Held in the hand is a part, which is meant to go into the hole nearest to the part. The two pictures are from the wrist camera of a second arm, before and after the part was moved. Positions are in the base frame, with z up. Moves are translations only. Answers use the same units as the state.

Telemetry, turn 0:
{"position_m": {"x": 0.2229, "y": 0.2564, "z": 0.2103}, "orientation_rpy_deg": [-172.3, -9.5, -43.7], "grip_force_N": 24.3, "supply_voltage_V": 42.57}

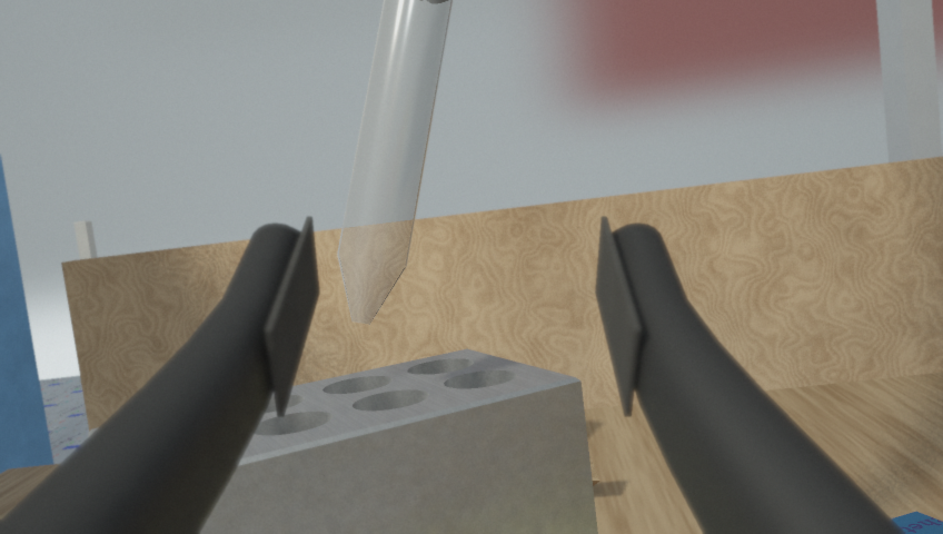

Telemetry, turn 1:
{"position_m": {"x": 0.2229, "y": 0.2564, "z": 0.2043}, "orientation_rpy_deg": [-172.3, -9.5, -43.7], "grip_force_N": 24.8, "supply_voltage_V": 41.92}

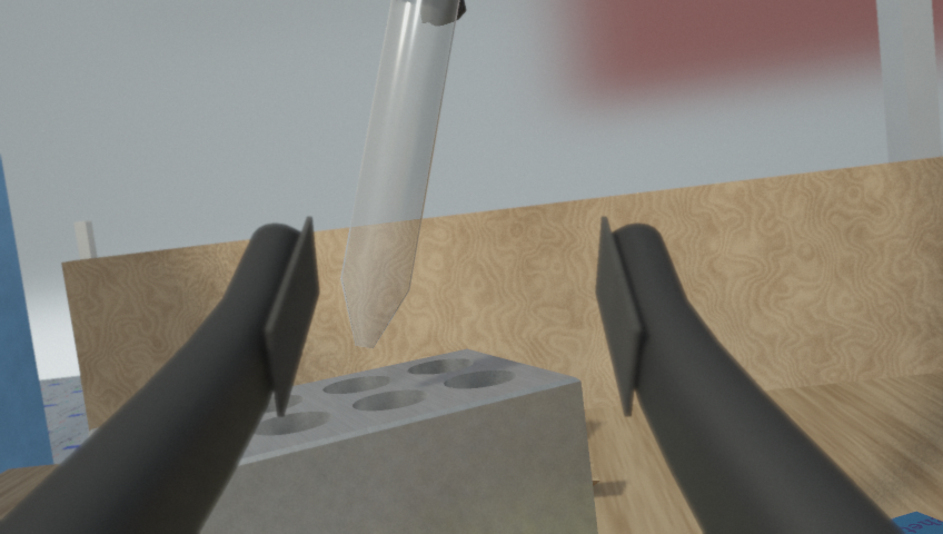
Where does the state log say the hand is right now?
{"x": 0.2229, "y": 0.2564, "z": 0.2043}
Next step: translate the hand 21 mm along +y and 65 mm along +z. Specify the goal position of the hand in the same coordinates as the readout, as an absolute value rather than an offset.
{"x": 0.2229, "y": 0.2774, "z": 0.2693}
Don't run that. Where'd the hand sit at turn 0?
{"x": 0.2229, "y": 0.2564, "z": 0.2103}
